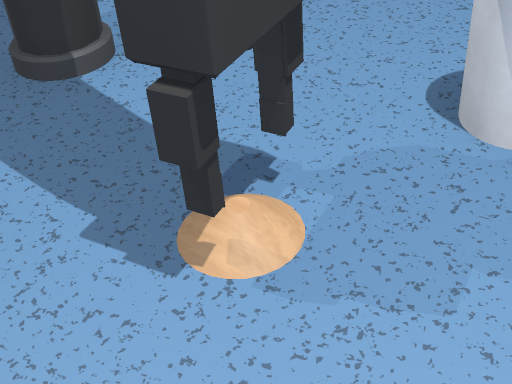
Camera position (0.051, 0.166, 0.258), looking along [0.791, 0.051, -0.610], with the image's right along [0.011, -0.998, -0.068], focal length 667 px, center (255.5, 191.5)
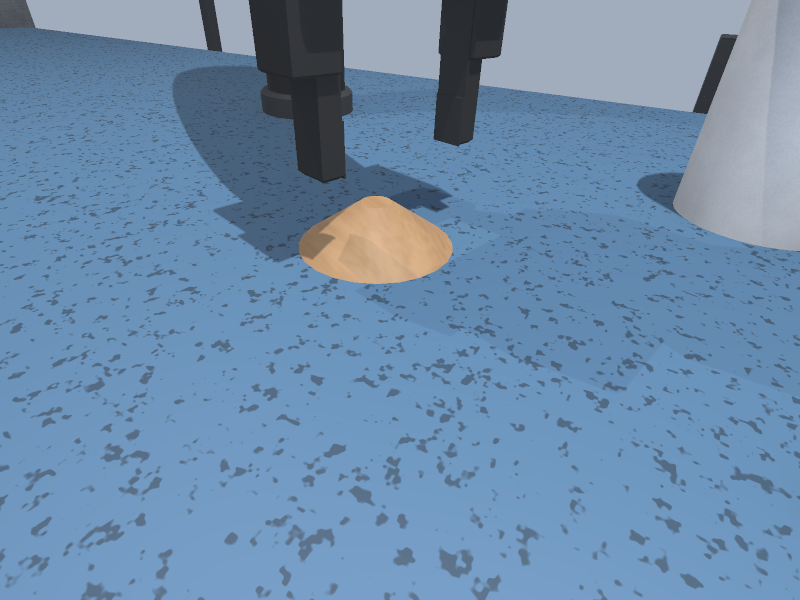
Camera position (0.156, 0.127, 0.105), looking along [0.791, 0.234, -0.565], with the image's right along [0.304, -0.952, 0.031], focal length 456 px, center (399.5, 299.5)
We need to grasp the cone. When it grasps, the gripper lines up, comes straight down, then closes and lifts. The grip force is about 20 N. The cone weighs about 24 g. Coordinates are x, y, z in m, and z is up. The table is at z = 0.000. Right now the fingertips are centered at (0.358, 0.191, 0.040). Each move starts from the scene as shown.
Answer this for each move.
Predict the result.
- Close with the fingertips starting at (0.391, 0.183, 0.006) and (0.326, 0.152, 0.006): It slips out as the fingers close.
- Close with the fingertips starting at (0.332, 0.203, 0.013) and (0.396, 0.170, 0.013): A finger hits the cone on the way in.
